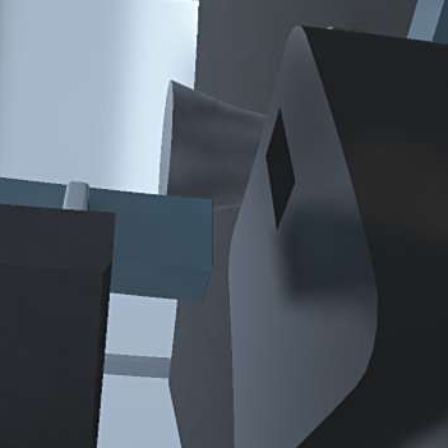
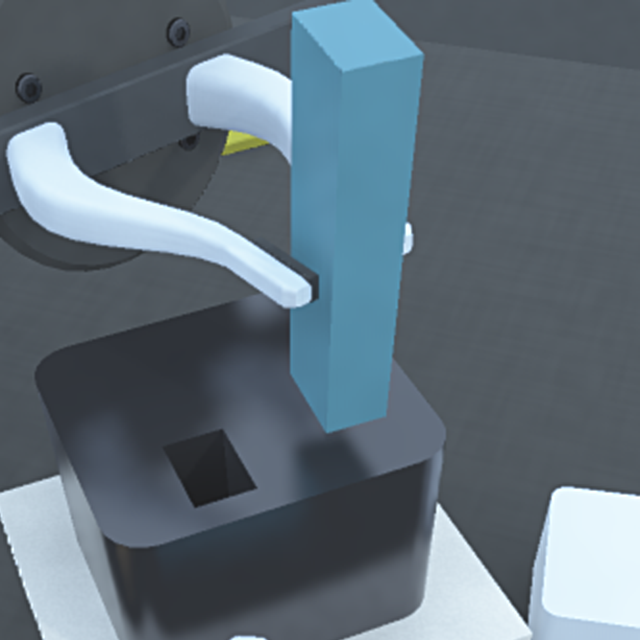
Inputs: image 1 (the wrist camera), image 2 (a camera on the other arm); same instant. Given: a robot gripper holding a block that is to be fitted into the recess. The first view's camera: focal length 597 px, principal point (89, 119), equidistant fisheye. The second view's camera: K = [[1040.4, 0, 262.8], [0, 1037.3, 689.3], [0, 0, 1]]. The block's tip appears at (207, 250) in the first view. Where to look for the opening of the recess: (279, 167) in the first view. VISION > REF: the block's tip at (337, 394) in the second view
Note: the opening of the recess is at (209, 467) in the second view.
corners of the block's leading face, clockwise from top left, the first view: (212, 199), (212, 271), (202, 302), (204, 233)
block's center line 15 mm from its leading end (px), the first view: (135, 243)
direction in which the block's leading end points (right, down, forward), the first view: [0.99, 0.10, -0.10]
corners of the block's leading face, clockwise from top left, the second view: (290, 373), (347, 358), (385, 416), (326, 433)
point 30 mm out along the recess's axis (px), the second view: (194, 331)
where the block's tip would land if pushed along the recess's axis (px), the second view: (336, 430)
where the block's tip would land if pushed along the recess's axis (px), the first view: (248, 252)
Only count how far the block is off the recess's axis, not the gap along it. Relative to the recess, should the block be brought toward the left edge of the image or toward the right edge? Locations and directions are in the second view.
It should be brought toward the left edge.
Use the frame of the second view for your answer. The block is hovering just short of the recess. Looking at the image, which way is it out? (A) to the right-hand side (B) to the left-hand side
A
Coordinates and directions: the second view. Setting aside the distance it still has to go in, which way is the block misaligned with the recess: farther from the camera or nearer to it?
Farther
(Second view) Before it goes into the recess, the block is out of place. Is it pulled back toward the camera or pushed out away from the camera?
Pushed out
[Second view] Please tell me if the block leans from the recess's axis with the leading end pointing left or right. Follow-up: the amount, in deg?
left, 1°
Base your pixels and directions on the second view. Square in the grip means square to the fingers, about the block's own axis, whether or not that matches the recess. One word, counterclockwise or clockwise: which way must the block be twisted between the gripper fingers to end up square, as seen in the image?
counterclockwise
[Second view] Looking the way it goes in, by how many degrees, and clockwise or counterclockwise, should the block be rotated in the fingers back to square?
It should be rotated 17° counterclockwise back to square.
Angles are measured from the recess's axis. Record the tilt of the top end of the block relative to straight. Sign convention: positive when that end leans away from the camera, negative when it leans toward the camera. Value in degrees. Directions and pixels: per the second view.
-2°
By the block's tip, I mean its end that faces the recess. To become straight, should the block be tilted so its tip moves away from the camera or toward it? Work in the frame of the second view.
It should be tilted so its tip moves toward the camera.
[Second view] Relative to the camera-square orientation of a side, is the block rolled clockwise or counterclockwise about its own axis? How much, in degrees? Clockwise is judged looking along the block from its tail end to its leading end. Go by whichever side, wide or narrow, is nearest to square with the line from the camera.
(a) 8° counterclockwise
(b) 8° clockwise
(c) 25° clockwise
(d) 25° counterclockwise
d
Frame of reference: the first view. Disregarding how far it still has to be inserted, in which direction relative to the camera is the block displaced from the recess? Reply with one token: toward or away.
away
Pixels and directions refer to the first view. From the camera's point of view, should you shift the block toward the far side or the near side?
The near side
